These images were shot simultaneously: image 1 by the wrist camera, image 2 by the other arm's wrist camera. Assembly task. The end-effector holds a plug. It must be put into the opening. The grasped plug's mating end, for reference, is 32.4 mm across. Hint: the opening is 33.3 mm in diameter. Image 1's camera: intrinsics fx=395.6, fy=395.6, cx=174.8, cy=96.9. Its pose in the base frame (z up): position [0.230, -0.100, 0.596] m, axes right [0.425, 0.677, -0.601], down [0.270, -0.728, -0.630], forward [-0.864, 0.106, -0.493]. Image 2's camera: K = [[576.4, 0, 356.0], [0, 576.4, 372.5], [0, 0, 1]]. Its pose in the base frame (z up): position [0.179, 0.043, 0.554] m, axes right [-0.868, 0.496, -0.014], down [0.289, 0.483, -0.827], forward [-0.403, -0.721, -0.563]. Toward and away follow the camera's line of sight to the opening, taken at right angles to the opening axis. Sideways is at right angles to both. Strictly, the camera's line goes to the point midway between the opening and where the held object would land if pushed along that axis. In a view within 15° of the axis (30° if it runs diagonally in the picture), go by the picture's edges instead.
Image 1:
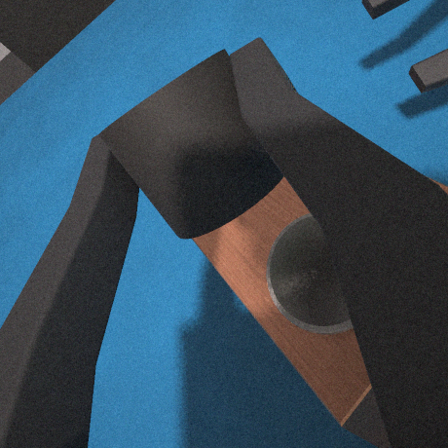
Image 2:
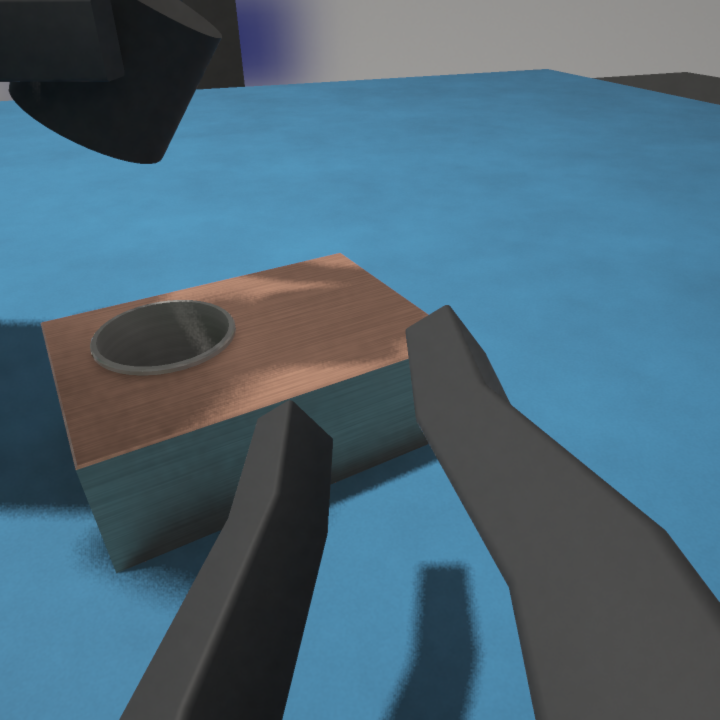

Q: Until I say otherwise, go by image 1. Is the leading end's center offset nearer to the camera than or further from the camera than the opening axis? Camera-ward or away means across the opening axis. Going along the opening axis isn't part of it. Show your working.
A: Image 1: leading end at [231, 194], opening at [319, 265]
Image 2: leading end at [91, 122], opening at [164, 331]
Let g be the gap along the axis, d the offset away from image 1's camera, and s the offset downward in image 1
s ≈ 2.9 mm
In image 1 it looks 22.3 mm out along the axis: 0.52 g + 0.85 d - 0.02 s = 22.3
In image 2 it looks 45.8 mm out along the axis: 0.88 g + 0.04 d + 0.47 s = 45.8
Solving: g = 50.7 mm, d = -4.7 mm
=> Nearer
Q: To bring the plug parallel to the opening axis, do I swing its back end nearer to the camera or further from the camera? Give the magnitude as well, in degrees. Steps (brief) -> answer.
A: If it were straight, the plug would be seen about 45° from end-on
It's seen about 75° from end-on
Its back end leans 75 - 45 = 30° further from the camera, so its leading end points nearer to the camera
=> 30 degrees nearer
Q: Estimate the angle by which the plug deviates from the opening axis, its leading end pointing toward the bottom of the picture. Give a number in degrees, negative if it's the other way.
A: 11
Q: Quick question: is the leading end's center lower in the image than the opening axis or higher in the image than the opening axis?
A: Lower
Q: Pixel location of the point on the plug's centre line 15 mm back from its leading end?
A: [194, 140]
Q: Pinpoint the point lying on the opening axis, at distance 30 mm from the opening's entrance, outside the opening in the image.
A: [272, 217]
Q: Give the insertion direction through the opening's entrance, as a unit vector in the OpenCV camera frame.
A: [0.60, 0.63, 0.49]
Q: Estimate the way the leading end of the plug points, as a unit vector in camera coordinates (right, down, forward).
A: [0.56, 0.83, -0.01]
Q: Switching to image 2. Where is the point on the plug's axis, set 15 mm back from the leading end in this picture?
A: [114, 52]
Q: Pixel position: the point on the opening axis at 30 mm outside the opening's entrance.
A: [137, 218]
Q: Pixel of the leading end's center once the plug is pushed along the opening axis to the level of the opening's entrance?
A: [144, 330]
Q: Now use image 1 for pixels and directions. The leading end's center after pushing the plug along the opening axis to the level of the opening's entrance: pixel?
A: [324, 283]
